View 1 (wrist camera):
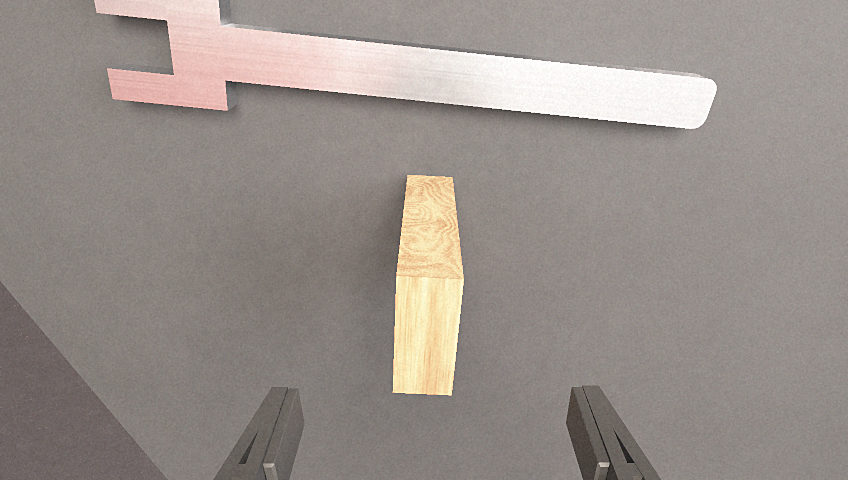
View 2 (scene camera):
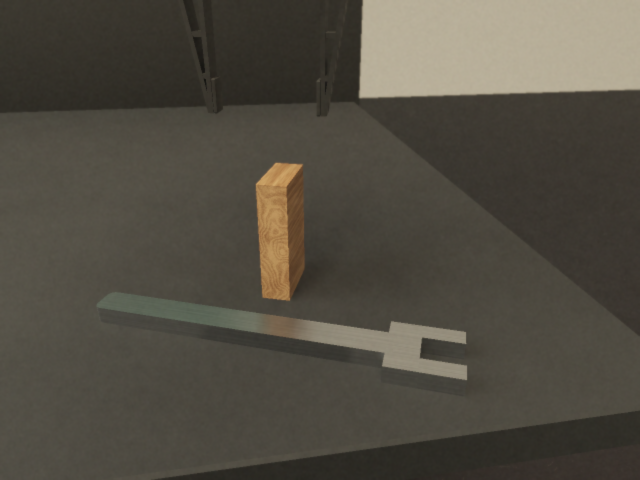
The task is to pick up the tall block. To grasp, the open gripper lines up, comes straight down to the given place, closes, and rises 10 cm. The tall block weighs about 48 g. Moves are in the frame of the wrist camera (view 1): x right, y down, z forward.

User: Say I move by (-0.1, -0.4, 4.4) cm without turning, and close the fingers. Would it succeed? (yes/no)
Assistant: no
